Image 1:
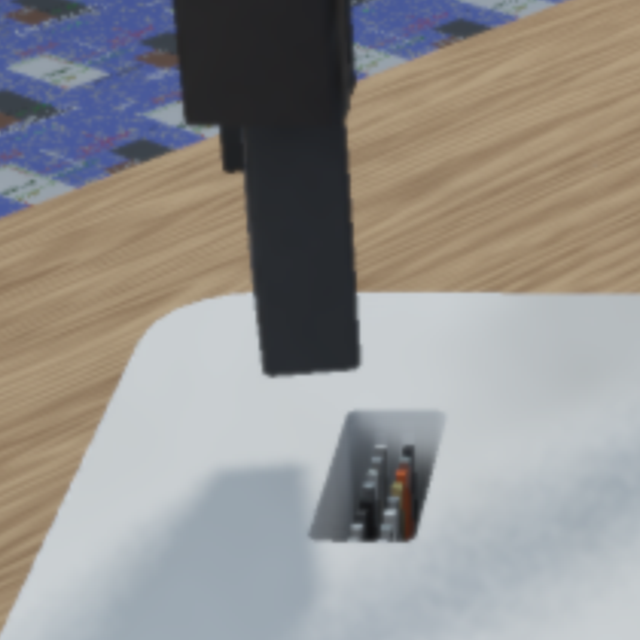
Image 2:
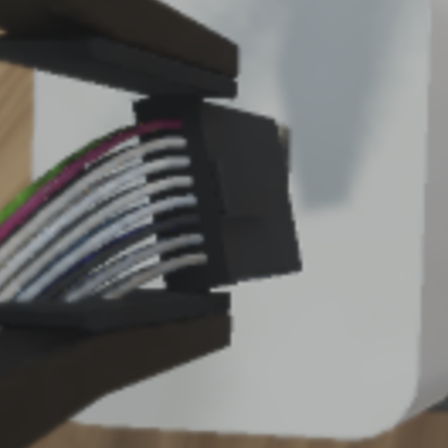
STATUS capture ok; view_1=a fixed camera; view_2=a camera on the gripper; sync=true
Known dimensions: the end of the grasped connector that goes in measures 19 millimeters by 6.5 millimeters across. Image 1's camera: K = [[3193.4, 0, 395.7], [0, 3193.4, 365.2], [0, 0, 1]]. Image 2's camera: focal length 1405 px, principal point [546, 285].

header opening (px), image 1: [380, 473]
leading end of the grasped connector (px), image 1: [304, 316]
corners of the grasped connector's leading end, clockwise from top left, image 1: [250, 264], [342, 257], [362, 371], [262, 380]
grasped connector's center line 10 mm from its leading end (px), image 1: [294, 179]
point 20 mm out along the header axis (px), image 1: [363, 205]
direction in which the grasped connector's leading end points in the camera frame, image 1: [0.05, 0.90, 0.43]
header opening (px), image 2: [261, 199]
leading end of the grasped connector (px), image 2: [264, 199]
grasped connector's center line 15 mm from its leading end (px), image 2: [220, 195]
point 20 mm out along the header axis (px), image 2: [204, 195]
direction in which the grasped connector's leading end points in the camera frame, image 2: [0.13, -0.04, 0.99]
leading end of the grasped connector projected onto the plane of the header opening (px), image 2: [295, 201]
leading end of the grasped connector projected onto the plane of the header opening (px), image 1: [315, 472]
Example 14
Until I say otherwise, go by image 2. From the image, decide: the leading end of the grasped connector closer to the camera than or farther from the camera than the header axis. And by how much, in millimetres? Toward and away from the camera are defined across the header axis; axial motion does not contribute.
4.5 mm closer
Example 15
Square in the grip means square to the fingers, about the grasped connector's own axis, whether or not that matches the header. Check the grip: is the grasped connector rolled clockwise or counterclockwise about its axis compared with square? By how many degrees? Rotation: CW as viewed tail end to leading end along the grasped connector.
12° counterclockwise
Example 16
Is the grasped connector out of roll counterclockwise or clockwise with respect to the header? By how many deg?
12° counterclockwise
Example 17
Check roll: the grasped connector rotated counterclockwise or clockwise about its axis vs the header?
counterclockwise
